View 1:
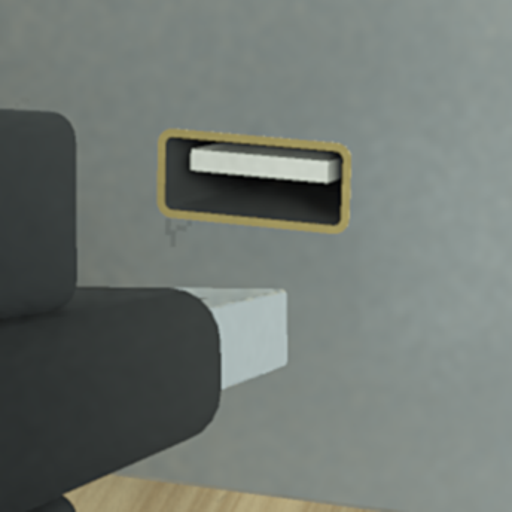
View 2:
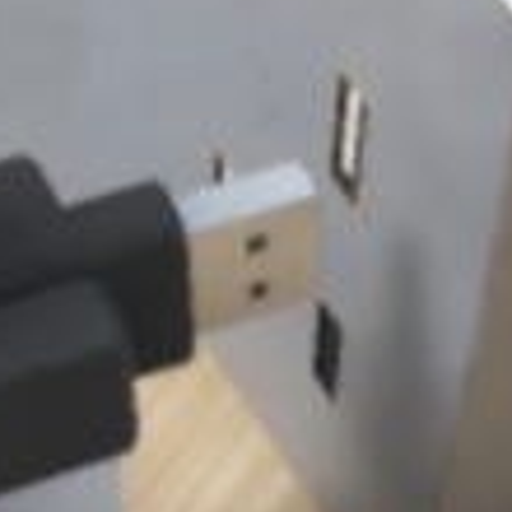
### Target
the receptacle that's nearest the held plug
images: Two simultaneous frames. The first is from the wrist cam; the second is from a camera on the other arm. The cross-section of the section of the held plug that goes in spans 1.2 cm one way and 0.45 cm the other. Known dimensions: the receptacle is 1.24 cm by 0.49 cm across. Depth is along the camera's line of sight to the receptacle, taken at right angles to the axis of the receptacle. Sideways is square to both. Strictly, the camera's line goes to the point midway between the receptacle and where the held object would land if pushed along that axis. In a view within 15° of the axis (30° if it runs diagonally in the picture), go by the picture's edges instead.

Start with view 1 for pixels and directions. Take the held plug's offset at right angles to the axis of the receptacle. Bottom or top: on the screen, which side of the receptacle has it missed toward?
bottom

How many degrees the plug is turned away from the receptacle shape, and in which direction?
5° counterclockwise

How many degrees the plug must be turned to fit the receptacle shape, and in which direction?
5° clockwise

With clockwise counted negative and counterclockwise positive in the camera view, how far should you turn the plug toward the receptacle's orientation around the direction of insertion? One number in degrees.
-5°

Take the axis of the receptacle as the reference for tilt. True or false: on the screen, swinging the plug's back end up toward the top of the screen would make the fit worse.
True
